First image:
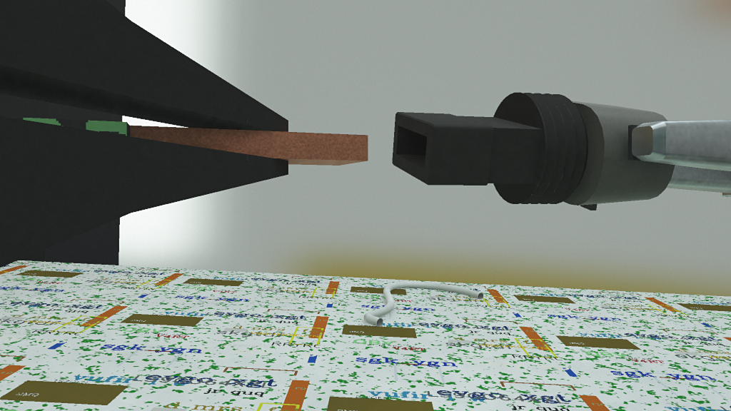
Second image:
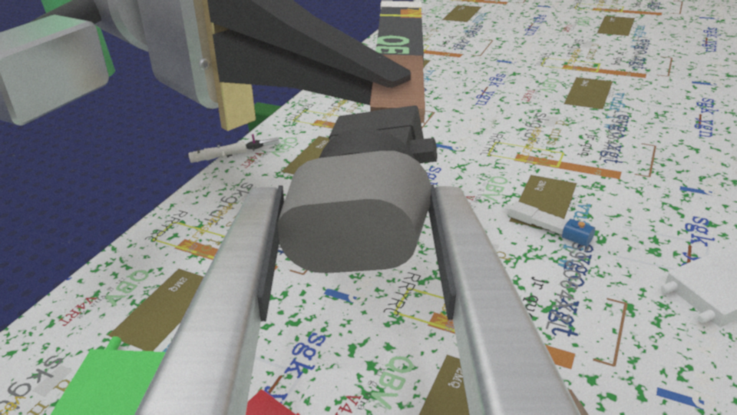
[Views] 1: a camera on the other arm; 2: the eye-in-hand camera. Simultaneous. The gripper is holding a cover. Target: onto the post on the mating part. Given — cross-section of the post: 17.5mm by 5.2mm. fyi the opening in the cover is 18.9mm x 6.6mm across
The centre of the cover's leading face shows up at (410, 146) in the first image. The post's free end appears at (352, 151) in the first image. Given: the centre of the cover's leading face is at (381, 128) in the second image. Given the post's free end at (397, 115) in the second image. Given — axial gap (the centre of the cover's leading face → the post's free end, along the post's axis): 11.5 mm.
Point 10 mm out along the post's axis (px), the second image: (396, 129)
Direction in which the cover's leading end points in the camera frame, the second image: [0.17, -0.56, 0.81]
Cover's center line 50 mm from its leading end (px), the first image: (612, 150)
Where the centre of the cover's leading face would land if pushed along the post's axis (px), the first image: (360, 144)
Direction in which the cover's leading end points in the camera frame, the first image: [-0.96, 0.00, -0.27]
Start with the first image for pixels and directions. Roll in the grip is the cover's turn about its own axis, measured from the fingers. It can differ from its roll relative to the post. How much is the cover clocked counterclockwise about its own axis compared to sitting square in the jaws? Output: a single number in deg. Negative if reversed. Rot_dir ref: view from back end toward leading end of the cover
+13
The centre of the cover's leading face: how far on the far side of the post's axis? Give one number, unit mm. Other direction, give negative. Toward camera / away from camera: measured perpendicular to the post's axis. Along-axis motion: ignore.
-4.6
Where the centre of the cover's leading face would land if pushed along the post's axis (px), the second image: (382, 111)
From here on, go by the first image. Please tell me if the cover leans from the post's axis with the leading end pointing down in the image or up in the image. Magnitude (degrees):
Down, 1°
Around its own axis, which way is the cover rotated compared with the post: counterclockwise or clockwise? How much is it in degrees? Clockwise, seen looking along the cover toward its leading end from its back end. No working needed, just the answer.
Counterclockwise, 13°
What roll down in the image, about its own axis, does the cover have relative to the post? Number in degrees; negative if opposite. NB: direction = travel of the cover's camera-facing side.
+13
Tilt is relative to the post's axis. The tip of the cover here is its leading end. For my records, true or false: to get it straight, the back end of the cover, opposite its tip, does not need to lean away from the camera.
False
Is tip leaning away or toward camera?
away
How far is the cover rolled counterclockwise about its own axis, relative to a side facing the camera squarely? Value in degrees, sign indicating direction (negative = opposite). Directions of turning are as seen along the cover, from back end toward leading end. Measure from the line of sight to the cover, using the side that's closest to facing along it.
+8
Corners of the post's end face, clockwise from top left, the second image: (369, 106), (425, 108), (424, 123), (369, 121)
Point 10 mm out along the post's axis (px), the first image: (395, 152)
